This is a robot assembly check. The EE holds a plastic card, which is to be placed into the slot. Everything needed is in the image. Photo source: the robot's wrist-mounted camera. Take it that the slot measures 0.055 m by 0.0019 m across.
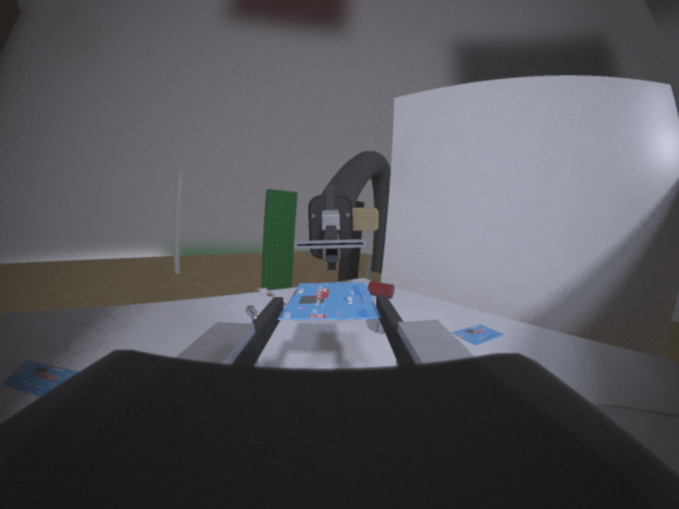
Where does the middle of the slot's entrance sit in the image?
(330, 244)
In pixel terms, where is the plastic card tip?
(332, 283)
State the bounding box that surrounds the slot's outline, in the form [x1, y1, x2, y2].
[297, 242, 362, 246]
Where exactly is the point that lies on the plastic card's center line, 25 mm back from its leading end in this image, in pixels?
(331, 290)
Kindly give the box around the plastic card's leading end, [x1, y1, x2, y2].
[301, 282, 362, 284]
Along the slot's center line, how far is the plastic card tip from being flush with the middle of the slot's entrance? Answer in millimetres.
Unclear when looking along the axis: about 0 to 15 mm. A look from the side would help.
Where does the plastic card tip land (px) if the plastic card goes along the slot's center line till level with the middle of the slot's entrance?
(332, 283)
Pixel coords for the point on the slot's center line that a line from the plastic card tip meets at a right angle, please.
(330, 244)
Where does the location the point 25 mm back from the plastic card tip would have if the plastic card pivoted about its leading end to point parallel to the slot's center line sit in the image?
(332, 288)
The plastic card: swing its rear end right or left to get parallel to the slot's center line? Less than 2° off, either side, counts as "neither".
neither
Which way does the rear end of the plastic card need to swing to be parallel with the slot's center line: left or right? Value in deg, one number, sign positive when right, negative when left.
1
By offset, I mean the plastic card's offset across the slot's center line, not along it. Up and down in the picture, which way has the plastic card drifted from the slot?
Down
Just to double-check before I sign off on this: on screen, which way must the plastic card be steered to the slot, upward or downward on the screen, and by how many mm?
Upward, 32.5 mm
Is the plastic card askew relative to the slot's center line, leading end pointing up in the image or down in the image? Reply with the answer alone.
up
